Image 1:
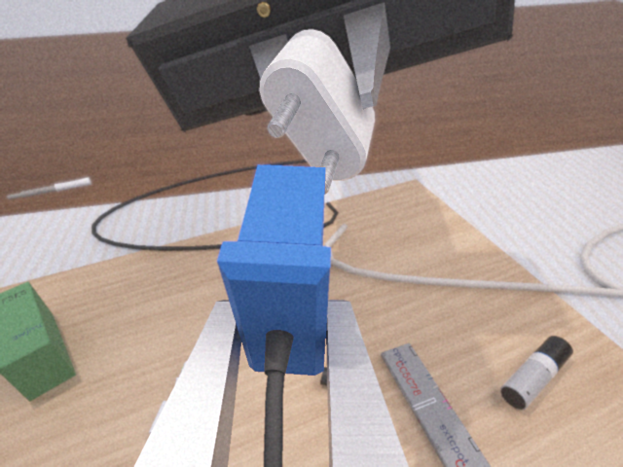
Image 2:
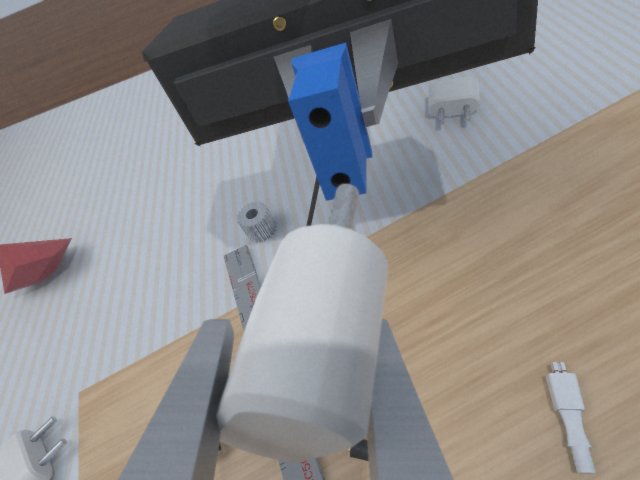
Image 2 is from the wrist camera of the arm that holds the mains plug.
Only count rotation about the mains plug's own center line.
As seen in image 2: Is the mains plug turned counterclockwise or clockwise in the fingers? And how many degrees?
Clockwise, 19 deg

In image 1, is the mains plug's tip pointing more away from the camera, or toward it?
Toward
